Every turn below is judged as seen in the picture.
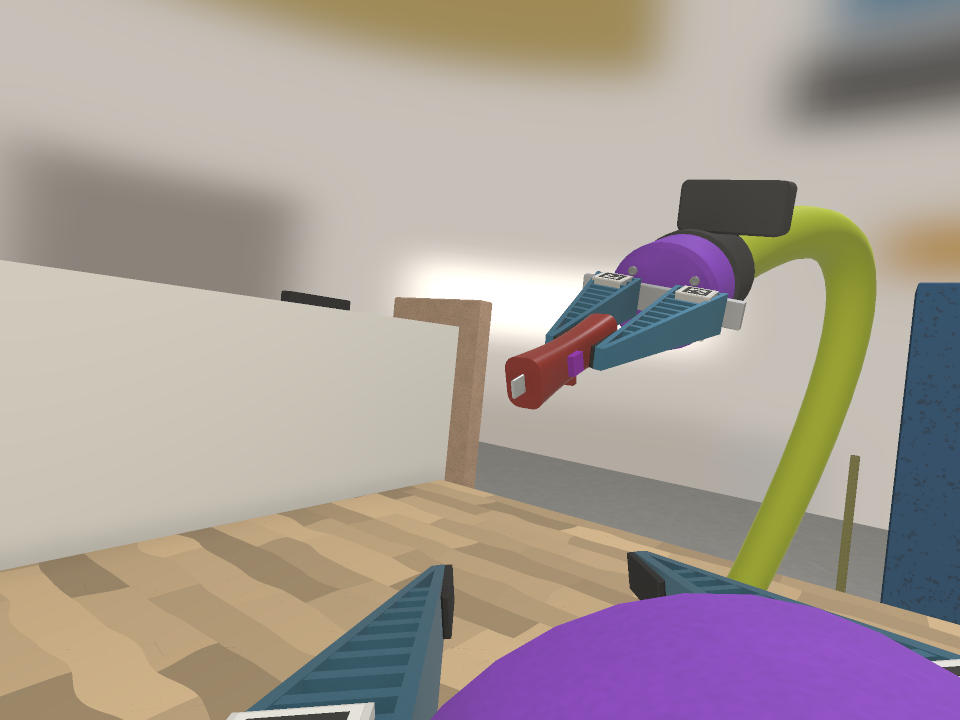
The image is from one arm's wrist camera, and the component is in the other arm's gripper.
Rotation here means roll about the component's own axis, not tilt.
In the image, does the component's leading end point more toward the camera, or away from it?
toward
